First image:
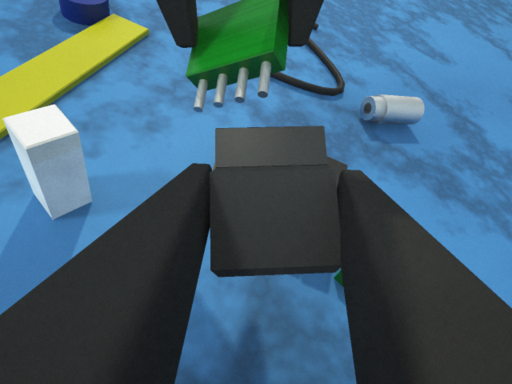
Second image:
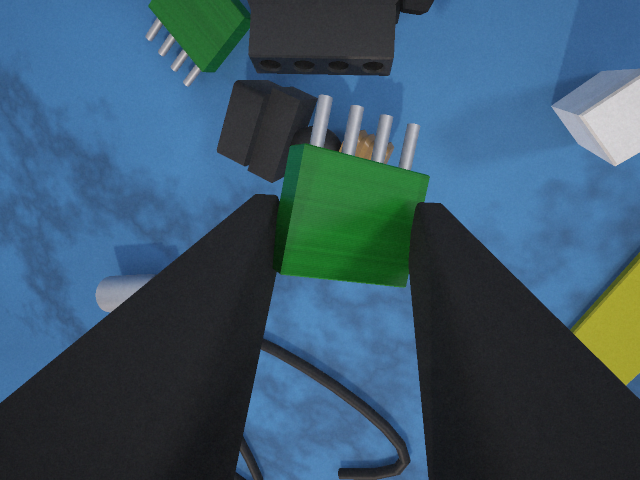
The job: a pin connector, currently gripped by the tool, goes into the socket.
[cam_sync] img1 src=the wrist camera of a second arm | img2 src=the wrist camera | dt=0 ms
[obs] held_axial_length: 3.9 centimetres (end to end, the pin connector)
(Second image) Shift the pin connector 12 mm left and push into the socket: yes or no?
No. Swing the pin connector's back end 8° right and 8° to the near side, pivoting on its leading end. Twist it 29° counterclockwise, as seen from its back end. Then make that move, and push it straight in.
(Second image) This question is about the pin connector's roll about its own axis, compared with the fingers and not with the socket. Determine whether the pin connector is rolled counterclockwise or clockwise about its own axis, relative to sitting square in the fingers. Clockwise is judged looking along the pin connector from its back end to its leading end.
Clockwise
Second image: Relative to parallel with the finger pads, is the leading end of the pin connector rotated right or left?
Right
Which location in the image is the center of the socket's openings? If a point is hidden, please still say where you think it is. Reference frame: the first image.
(268, 132)
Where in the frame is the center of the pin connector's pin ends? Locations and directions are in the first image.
(228, 102)
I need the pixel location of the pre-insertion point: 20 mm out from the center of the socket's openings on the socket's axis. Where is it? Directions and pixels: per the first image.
(266, 74)
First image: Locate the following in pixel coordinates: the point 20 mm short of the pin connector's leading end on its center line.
(236, 53)
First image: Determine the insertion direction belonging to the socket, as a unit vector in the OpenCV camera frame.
[0.04, 0.98, -0.22]
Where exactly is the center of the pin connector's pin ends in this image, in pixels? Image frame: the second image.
(372, 111)
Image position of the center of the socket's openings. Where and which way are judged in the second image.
(321, 66)
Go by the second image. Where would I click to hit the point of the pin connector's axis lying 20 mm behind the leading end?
(354, 197)
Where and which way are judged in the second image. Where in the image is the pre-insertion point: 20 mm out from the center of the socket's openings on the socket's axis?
(316, 151)
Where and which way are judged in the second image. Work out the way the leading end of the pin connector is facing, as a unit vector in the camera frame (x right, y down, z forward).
[0.19, -0.98, -0.09]
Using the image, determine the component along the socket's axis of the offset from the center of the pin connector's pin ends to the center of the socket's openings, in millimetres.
10
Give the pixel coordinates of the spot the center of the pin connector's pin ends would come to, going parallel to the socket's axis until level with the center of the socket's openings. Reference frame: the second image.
(374, 68)
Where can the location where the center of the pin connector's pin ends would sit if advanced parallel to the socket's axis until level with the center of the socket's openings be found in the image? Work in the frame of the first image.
(229, 133)
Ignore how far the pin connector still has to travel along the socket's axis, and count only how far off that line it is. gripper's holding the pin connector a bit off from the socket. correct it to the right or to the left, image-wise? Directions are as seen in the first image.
to the right
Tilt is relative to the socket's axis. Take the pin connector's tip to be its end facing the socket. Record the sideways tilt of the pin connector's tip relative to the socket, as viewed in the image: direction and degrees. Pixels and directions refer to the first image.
Left, 8°
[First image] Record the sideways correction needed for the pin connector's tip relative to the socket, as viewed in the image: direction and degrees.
Right, 8°
